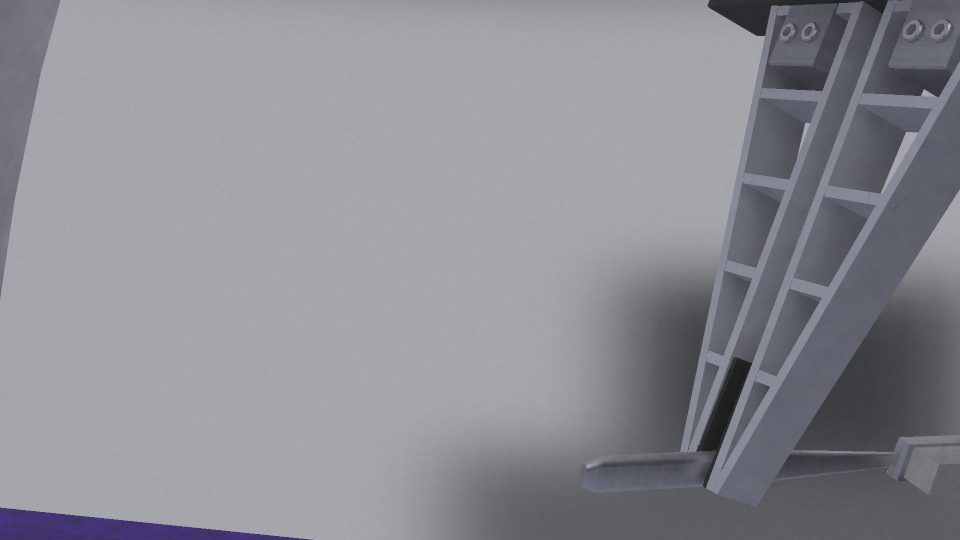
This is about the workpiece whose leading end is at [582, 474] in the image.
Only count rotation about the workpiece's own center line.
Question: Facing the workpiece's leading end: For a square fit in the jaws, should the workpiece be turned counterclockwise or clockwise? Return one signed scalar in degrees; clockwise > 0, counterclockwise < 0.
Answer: -11.0
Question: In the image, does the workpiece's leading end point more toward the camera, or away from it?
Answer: Toward
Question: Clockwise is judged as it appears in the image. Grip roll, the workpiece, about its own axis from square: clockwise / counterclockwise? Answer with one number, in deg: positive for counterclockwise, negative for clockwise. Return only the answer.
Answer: -11.0
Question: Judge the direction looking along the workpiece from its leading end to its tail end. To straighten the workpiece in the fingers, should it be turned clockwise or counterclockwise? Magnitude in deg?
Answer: 11.0° counterclockwise
